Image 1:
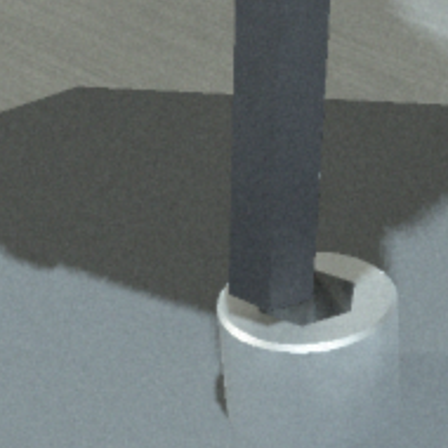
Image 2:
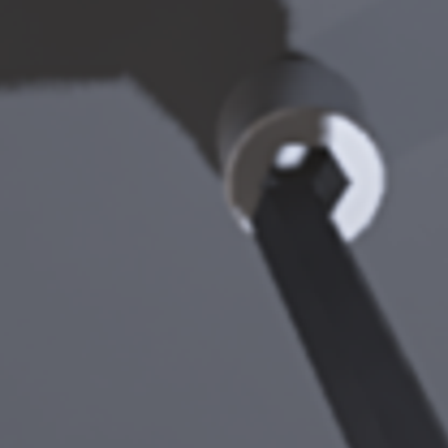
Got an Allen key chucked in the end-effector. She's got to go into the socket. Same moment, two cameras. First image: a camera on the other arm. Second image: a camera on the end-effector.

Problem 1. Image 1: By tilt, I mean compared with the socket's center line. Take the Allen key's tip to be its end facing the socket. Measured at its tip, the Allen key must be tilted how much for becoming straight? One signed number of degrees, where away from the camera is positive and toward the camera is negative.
-5°
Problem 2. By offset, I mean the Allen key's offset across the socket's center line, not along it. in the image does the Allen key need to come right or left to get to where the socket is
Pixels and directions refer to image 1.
right
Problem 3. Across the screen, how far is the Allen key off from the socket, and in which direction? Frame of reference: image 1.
3 mm to the left
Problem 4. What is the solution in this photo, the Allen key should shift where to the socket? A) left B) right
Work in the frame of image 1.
B
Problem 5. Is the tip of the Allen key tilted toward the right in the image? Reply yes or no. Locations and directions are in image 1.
no
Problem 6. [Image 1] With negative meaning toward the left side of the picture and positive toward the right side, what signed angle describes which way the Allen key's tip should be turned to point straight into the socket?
+5°
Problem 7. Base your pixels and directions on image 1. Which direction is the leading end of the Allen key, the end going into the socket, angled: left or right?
left
